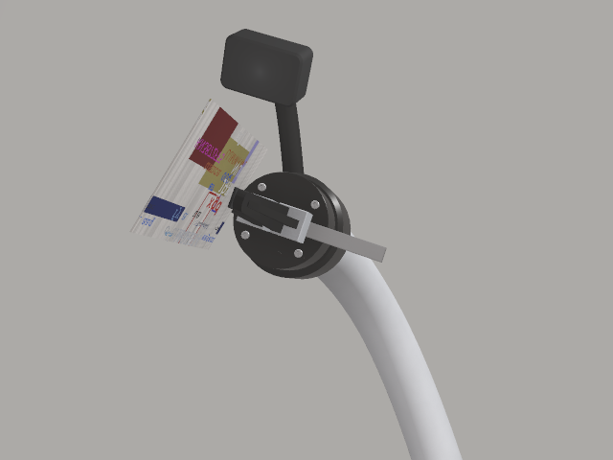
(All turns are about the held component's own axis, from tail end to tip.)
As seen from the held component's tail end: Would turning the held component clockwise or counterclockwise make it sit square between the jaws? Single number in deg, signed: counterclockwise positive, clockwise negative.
-12
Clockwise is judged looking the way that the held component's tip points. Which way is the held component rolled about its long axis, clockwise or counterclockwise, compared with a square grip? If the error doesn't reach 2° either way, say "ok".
Counterclockwise
